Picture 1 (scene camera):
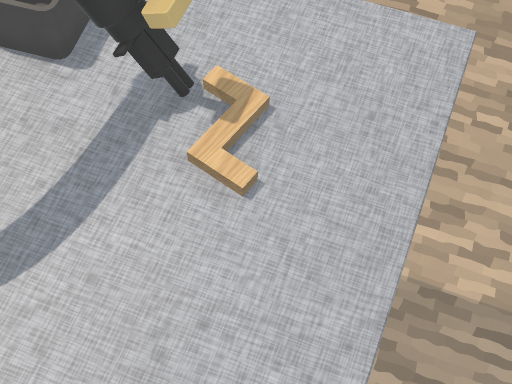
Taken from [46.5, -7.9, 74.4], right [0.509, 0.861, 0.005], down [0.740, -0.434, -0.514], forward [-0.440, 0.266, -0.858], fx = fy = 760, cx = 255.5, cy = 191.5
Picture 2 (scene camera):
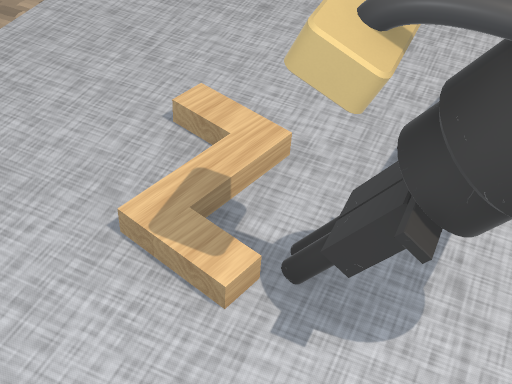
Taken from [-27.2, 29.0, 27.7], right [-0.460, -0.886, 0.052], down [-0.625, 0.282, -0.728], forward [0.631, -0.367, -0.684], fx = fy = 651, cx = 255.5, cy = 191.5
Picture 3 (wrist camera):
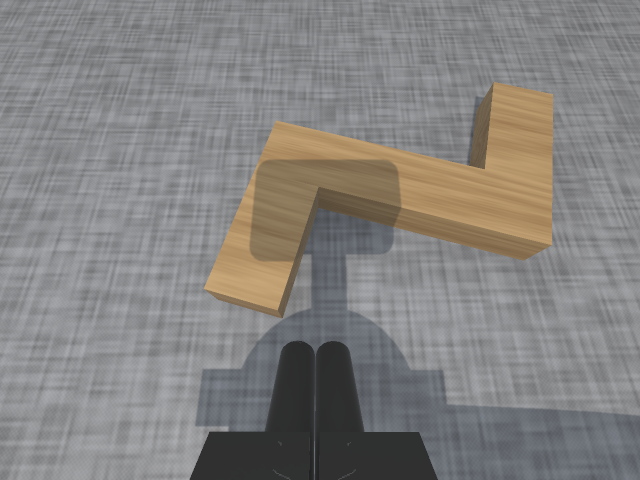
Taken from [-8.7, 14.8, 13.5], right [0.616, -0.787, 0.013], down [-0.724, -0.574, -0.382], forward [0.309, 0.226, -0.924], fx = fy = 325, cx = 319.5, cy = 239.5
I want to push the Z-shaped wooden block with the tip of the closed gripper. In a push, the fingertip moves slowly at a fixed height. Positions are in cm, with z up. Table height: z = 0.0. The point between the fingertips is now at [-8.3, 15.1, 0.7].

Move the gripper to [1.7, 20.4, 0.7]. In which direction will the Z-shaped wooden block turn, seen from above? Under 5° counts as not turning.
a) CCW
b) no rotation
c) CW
c

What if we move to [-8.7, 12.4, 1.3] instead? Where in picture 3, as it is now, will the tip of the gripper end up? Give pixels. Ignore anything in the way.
[373, 424]

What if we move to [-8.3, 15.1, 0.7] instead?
[316, 358]

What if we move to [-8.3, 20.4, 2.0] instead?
[203, 264]

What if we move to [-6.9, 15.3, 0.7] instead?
[335, 324]
